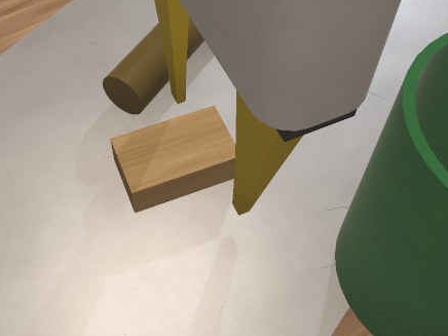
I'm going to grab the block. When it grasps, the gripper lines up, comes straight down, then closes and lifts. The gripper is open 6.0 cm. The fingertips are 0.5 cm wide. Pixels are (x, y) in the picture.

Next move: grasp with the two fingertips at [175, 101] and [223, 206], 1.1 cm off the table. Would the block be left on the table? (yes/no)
no
